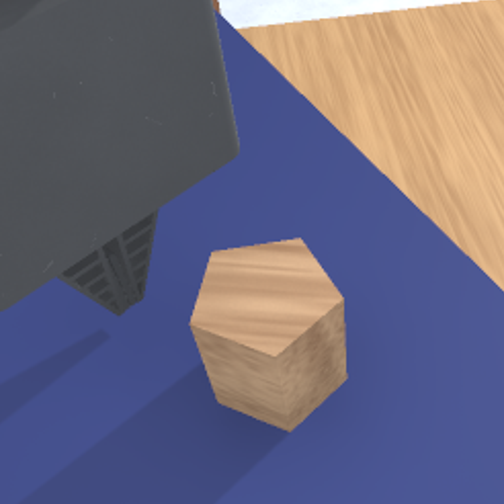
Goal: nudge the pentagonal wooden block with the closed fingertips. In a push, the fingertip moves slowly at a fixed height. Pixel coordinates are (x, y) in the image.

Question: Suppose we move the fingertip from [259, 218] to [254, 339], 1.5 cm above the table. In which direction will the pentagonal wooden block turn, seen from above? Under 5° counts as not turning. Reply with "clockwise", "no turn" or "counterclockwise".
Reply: counterclockwise
